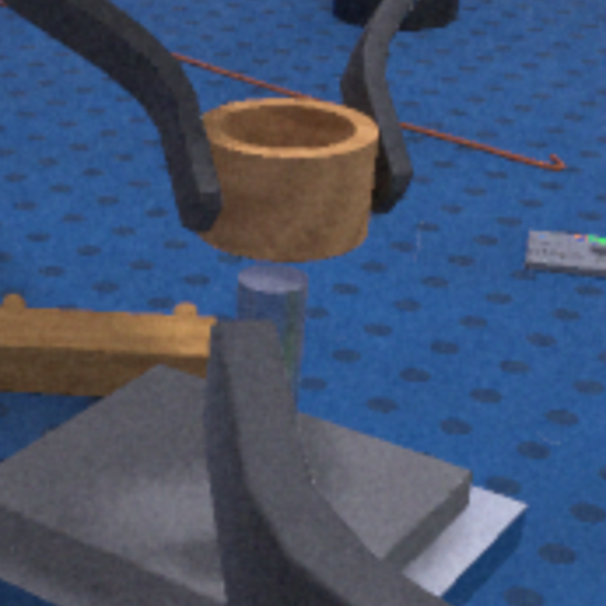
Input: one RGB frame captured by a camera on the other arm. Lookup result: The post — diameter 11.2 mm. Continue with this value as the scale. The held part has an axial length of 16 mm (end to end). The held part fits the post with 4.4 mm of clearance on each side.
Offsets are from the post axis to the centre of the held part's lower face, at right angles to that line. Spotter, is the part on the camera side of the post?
Yes
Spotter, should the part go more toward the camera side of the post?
No
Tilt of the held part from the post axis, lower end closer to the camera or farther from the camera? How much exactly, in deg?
1 degree farther
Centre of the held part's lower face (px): [279, 228]
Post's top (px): [273, 277]
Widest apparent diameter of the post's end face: 71 px
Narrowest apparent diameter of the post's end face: 28 px
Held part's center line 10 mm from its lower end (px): [284, 165]
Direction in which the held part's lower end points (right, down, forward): [0.01, 0.86, 0.52]
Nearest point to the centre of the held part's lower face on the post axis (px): [278, 214]
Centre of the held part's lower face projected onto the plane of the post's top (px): [275, 292]
